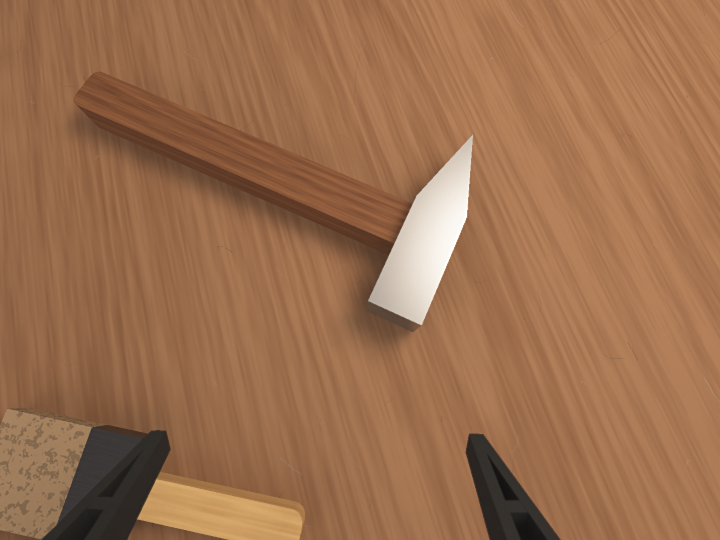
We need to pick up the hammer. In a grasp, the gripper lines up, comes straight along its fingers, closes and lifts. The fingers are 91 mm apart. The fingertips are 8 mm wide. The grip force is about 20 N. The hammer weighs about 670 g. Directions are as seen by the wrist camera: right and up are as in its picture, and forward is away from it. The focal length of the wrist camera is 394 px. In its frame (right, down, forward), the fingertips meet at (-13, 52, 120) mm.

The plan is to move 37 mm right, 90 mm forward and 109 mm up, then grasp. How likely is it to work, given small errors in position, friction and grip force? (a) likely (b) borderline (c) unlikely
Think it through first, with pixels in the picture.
Open fingertips: (320, 162) and (491, 165)
Their height above the table: 38 mm
Way in: clear.
Between the pads: nothing. They close 9 mm short of it.
Answer: c
